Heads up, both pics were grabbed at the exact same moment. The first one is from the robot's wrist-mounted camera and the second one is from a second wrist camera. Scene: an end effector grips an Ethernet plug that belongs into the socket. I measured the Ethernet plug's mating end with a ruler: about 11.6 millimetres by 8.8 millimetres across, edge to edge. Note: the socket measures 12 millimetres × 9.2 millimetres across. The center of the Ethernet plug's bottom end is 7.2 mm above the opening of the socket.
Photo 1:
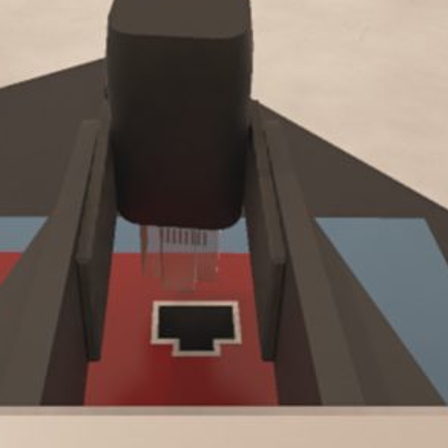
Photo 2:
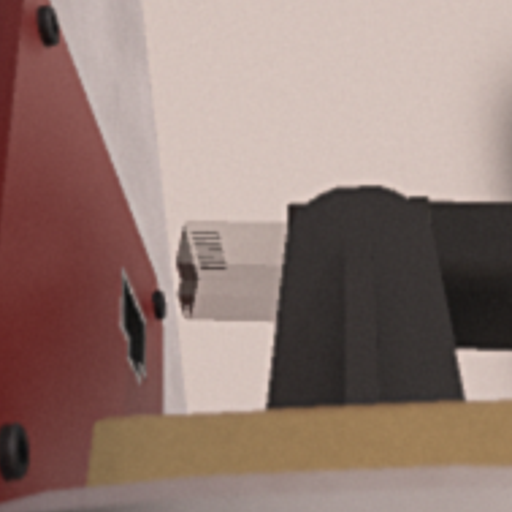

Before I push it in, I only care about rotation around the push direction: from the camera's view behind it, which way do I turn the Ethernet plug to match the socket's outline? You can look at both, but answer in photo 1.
Counterclockwise
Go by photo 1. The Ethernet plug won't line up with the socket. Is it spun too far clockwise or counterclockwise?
It's spun 5° too far clockwise.
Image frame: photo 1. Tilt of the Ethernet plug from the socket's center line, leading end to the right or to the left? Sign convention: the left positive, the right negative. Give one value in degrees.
0
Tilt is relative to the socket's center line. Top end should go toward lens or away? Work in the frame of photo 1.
away
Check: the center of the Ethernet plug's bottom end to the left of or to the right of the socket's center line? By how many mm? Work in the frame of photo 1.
2.4 mm left
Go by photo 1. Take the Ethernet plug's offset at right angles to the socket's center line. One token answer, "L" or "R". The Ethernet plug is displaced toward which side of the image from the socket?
L
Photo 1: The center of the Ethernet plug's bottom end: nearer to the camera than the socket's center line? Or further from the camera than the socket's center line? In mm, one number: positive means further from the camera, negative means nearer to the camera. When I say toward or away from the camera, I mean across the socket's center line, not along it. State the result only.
5.3
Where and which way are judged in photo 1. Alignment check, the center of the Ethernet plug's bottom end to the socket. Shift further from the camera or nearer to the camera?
nearer
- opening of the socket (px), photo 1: (195,322)
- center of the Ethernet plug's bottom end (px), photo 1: (181,262)
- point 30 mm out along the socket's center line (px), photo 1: (198,161)
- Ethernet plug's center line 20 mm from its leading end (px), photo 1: (181,172)
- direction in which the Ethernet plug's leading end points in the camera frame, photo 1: [0.00, 0.80, 0.60]
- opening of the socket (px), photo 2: (134,325)
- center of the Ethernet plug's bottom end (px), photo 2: (187,271)
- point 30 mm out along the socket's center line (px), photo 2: (374,293)
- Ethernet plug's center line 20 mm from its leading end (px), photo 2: (347,274)
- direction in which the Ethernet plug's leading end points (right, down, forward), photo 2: [-0.99, -0.01, 0.12]
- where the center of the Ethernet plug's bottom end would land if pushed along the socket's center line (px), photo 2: (130,278)
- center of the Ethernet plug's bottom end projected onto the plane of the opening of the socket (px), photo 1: (181,296)
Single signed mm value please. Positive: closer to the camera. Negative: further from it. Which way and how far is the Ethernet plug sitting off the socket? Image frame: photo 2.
-0.9
